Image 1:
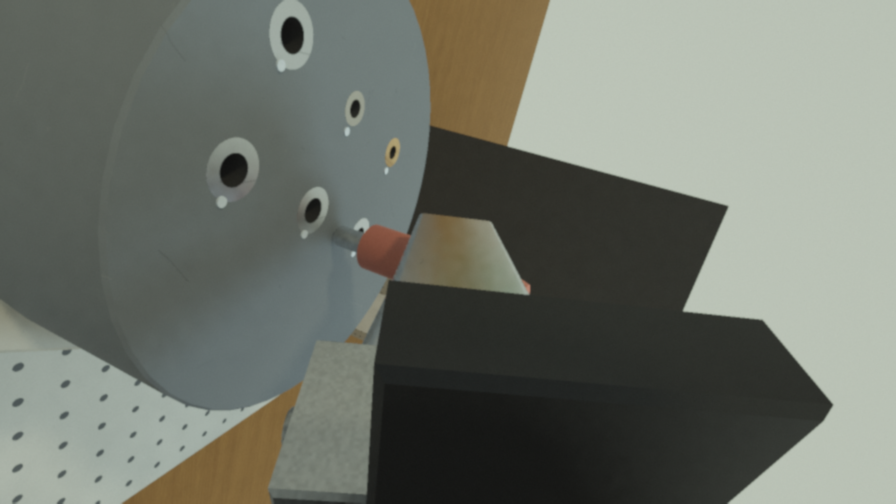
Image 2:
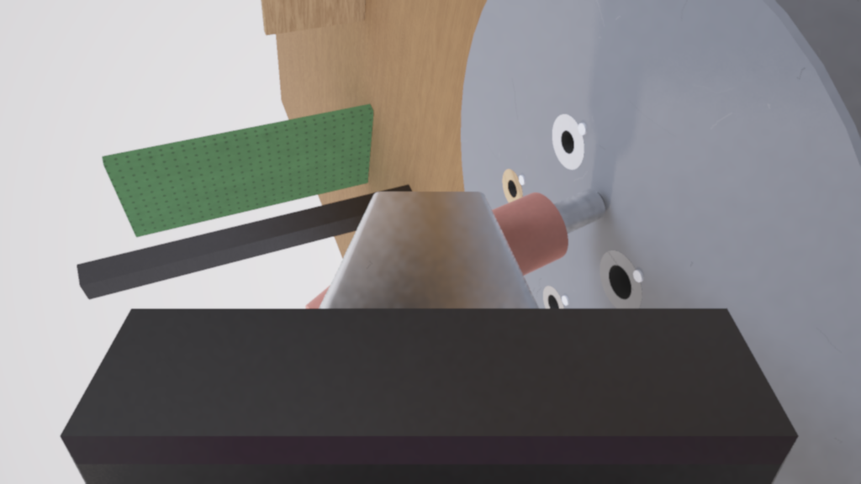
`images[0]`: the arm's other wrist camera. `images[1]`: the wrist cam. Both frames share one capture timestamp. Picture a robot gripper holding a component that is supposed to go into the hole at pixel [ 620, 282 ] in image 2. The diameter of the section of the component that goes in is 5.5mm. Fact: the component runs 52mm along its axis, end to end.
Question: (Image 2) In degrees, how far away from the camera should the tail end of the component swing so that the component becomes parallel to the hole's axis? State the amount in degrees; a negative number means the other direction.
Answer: 0.5

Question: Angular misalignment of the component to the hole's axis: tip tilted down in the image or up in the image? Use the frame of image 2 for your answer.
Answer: up
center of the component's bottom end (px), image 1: (338, 234)
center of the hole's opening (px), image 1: (313, 210)
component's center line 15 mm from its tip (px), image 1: (384, 251)
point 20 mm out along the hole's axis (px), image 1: (388, 237)
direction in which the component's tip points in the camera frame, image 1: [-0.88, -0.29, 0.38]
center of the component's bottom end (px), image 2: (597, 202)
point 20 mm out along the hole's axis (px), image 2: (518, 315)
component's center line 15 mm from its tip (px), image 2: (525, 234)
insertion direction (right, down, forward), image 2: [0.92, -0.25, 0.31]
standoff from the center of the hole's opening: 0.4 mm
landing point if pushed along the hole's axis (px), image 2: (599, 201)
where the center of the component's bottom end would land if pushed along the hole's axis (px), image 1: (336, 234)

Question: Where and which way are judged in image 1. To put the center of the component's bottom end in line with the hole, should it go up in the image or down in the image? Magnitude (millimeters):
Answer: up, 3.5 mm

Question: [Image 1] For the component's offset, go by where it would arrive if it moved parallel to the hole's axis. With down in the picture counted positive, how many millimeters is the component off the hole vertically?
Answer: 3.5 mm
